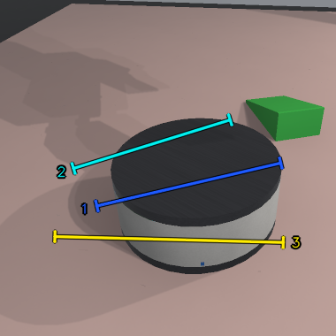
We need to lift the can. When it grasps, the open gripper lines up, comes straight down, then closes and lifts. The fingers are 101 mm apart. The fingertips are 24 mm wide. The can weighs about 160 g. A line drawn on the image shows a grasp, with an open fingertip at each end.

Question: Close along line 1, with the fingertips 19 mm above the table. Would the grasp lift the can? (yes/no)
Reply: yes
